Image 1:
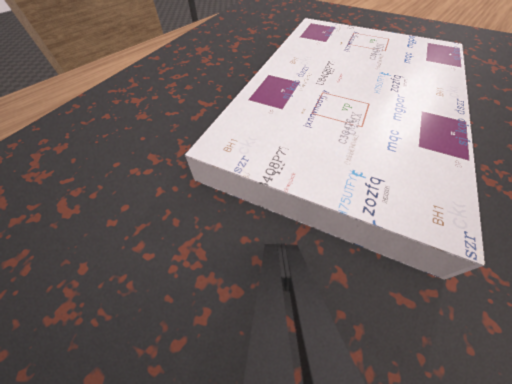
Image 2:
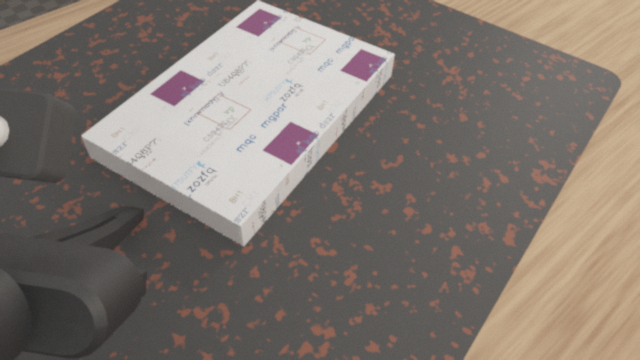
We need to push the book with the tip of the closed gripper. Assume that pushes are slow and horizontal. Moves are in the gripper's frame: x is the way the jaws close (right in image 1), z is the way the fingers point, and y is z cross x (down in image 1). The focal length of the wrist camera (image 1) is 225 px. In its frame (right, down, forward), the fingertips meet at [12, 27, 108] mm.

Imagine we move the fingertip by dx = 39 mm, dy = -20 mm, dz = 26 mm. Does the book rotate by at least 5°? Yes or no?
Yes

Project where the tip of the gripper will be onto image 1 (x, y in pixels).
[347, 194]

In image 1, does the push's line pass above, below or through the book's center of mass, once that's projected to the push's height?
Below it
